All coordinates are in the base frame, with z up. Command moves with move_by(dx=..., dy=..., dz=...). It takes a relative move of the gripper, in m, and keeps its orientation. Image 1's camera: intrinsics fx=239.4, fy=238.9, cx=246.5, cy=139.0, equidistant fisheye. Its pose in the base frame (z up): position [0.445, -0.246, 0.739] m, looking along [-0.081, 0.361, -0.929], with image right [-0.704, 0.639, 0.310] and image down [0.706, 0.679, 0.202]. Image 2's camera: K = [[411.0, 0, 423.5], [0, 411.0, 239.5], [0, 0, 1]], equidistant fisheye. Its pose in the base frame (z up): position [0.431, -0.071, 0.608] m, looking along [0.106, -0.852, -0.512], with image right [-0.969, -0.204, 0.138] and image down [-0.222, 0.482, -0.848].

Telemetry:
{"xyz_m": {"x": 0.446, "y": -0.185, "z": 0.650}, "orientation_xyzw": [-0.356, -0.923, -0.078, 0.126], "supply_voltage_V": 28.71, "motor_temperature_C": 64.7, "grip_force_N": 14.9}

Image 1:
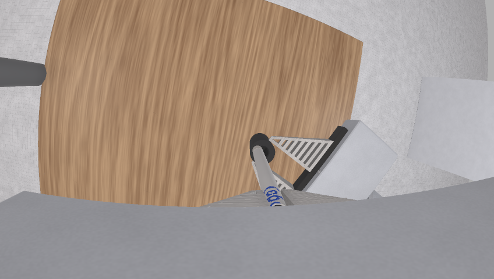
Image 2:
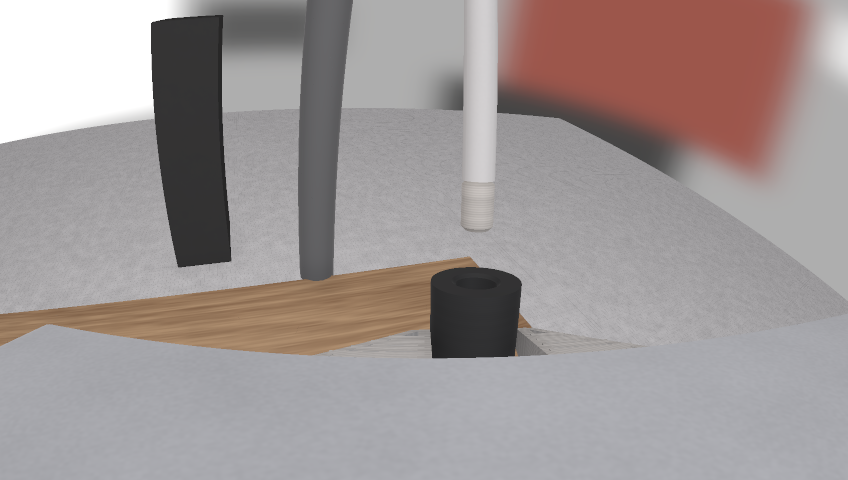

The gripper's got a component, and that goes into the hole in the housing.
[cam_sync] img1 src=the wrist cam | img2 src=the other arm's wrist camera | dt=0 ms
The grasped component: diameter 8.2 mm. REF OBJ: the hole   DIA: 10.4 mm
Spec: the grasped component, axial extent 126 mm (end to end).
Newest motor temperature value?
64.7 C
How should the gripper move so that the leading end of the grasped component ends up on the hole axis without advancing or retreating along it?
move_by(dx=-0.001, dy=0.006, dz=0.002)
